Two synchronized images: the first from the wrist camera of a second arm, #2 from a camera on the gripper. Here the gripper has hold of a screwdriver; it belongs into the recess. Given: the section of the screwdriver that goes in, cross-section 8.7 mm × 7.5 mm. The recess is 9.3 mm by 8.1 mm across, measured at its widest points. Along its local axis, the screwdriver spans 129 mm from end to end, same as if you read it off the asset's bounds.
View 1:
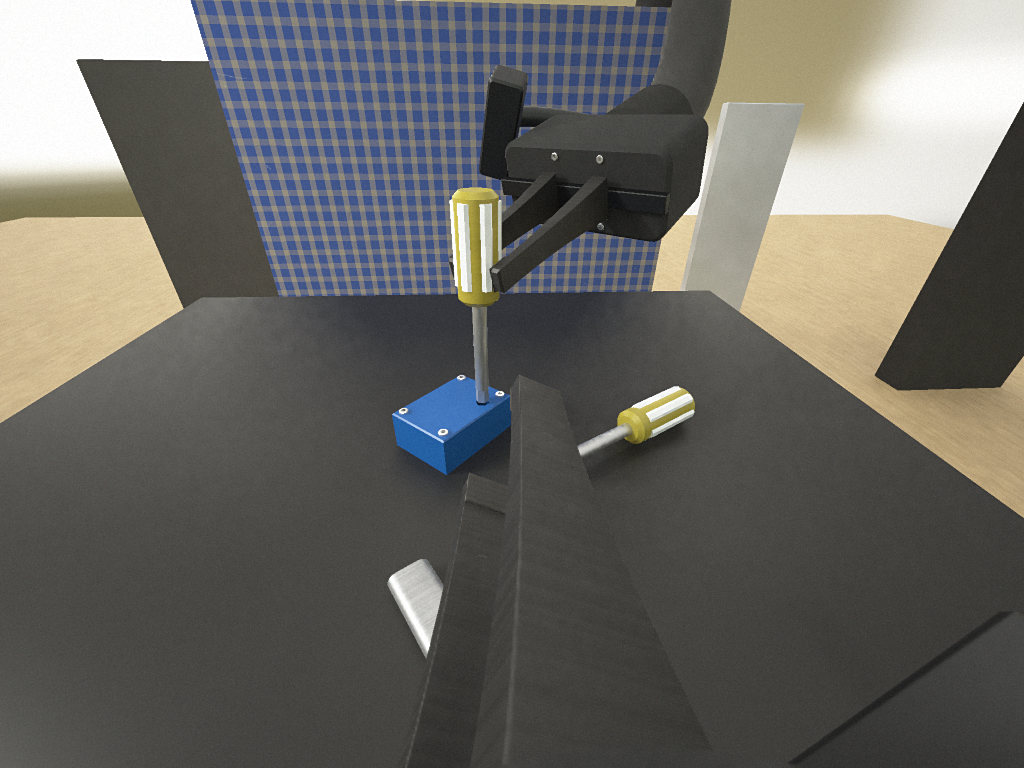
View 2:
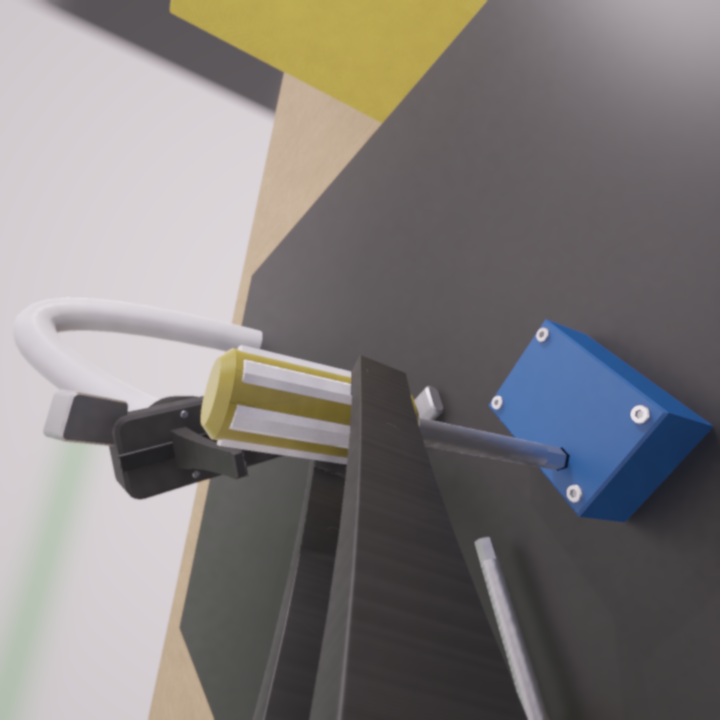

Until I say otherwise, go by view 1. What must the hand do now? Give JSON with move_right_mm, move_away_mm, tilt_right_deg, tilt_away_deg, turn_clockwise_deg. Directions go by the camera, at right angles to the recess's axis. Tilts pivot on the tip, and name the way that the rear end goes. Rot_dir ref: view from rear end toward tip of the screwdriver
{"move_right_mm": -0.1, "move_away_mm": -0.2, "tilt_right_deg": 0, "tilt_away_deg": 0, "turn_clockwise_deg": 0}
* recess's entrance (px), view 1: [482, 402]
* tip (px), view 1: [482, 400]
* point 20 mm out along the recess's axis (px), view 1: [481, 376]
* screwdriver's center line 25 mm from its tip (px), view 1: [481, 368]
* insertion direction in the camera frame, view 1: [-0.01, 0.84, 0.54]
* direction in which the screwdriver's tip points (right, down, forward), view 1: [-0.01, 0.84, 0.54]
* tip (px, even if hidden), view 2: [557, 458]
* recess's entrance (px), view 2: [559, 459]
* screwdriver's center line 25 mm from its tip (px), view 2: [508, 449]
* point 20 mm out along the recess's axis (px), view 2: [521, 451]
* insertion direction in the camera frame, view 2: [0.87, 0.23, 0.43]
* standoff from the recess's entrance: 1 mm
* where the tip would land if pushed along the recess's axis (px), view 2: [560, 459]
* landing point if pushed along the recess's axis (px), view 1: [482, 402]

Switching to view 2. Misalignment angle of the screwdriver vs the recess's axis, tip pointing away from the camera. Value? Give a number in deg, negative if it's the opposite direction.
0
